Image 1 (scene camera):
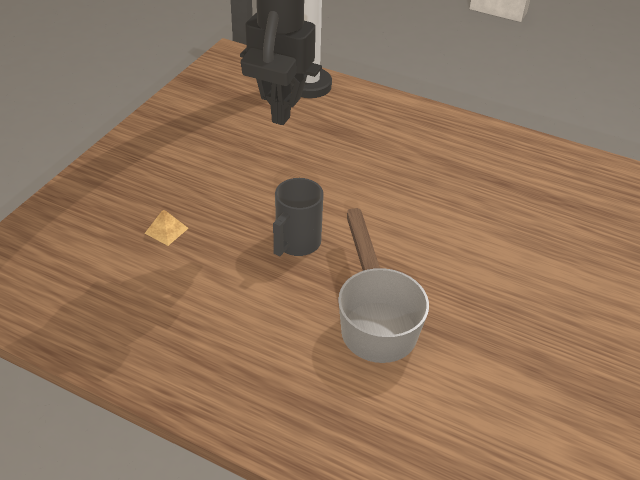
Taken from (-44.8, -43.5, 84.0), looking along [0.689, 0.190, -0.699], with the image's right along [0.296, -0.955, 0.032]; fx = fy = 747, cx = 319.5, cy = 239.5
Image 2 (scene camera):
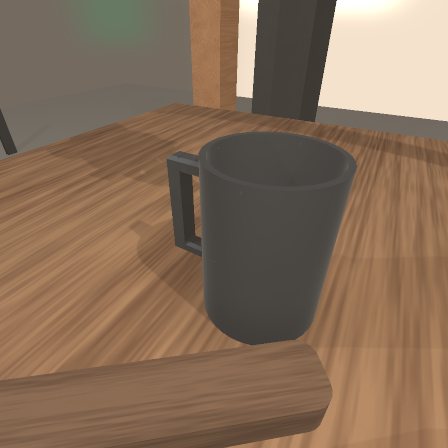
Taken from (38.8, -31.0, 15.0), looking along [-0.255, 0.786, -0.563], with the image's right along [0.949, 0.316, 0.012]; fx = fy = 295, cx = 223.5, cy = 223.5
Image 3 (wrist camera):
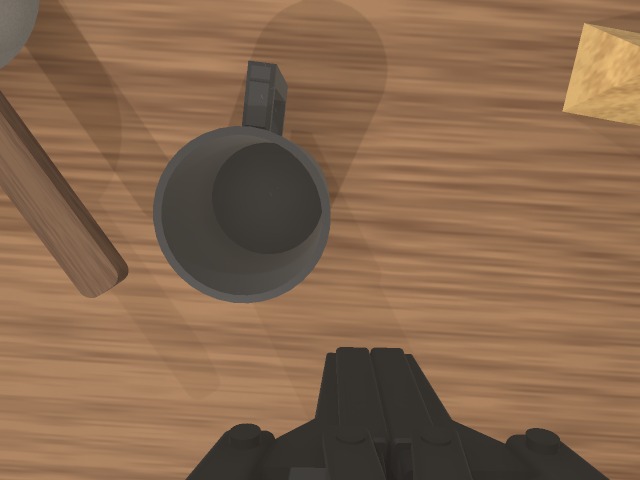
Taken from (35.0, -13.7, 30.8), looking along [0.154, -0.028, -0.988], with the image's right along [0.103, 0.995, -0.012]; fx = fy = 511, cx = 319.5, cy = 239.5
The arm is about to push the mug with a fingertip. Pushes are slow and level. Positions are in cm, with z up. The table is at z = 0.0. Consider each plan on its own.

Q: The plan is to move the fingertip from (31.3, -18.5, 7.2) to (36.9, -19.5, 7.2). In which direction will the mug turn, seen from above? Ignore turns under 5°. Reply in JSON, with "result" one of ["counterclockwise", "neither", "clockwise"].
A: {"result": "counterclockwise"}

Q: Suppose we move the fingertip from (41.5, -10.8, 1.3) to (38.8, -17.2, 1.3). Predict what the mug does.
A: It slides, and turns clockwise by about 50° (seen from above).
